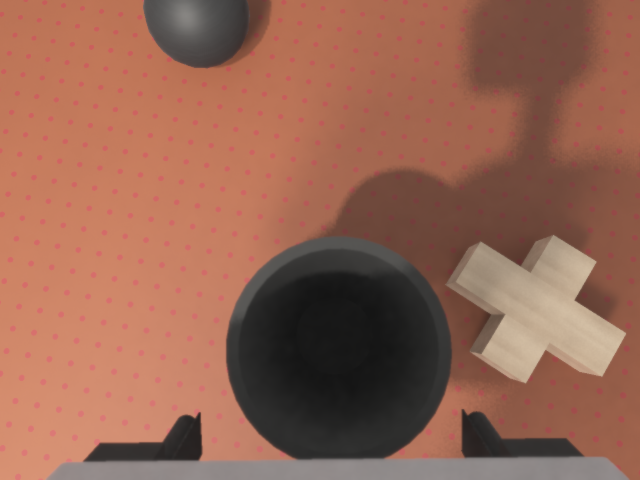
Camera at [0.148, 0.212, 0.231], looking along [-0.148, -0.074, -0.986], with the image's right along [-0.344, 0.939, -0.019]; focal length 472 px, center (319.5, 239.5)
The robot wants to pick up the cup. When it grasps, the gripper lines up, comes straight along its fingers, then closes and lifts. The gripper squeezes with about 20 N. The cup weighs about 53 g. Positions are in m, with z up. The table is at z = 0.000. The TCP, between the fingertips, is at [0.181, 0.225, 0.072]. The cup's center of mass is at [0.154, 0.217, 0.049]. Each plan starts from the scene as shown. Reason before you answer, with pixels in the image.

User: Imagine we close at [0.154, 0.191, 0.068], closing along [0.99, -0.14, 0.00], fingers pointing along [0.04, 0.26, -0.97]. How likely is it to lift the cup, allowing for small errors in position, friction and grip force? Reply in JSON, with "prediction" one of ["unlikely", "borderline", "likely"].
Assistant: Open fingertips: [201, 426] and [321, 209]
Their height above the table: 0.068 m
Way in: clear.
The fingers overlap it by 0.032 m from their tips.
They meet a corner or a slope.
That's too steep for friction to hold.
Answer: {"prediction": "unlikely"}

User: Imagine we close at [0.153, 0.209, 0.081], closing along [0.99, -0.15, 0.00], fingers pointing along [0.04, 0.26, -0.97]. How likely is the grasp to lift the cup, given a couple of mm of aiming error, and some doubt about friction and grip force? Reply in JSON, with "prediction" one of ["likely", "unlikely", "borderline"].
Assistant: Open fingertips: [245, 452] and [374, 215]
Their height above the table: 0.081 m
Way in: clear.
The fingers overlap it by 0.022 m from their tips.
Width at the pads: 0.058 m
Once gripped, the pads press on it about 10° from head-on.
Weight: about 53 g
Center of mass: [335, 339]
The pads can hold that.
Answer: {"prediction": "likely"}

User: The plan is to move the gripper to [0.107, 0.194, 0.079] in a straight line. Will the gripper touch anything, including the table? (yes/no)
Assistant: Path of the gripper's tip: [330, 431] to [318, 182]
Height above the table: 0.072 m to 0.079 m
Nothing is in the way.
Answer: no
